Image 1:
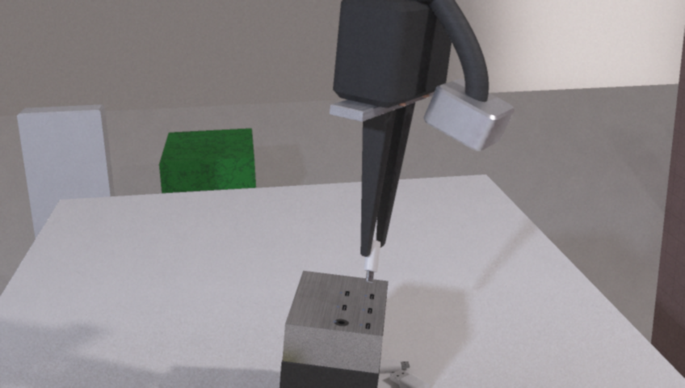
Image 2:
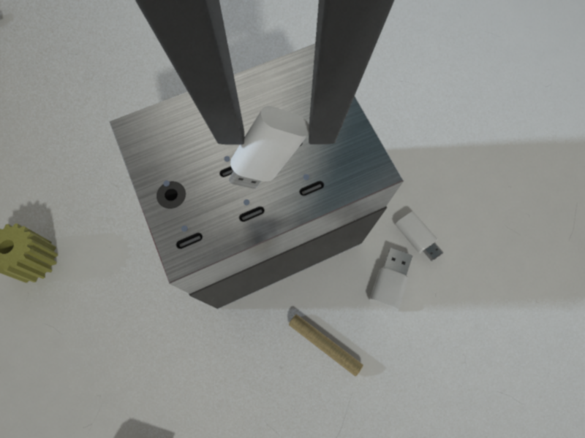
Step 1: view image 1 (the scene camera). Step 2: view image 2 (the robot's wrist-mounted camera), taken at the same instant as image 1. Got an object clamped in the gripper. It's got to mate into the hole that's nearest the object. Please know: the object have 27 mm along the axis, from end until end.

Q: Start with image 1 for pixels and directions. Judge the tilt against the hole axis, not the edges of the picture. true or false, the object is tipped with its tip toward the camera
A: true
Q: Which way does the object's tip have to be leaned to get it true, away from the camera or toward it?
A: Away
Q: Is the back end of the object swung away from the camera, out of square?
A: Yes
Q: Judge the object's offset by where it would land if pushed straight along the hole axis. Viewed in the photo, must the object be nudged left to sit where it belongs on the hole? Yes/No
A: No
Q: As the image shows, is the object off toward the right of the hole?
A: No
